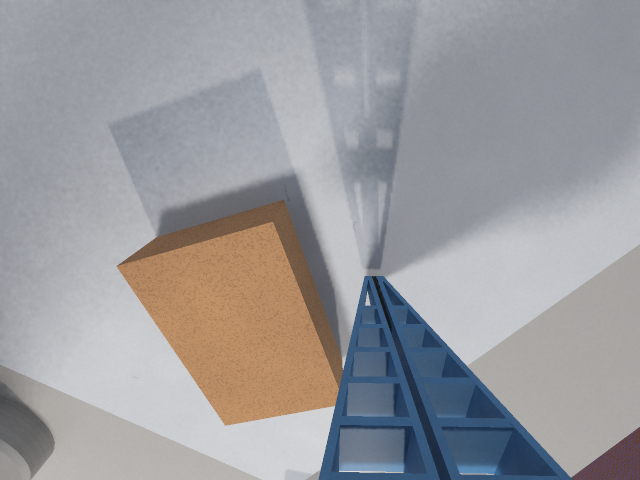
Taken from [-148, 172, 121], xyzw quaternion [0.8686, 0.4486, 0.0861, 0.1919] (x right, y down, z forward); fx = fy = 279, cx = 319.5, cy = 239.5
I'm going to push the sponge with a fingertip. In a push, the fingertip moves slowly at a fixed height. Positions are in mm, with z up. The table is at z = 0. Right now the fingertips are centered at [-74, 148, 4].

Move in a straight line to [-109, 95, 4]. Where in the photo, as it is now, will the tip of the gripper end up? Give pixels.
[244, 284]

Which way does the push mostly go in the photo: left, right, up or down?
left

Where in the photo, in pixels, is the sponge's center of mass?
[252, 322]

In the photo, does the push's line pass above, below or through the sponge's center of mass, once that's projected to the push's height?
Above it

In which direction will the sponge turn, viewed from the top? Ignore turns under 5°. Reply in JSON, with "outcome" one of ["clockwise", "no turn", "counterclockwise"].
{"outcome": "counterclockwise"}
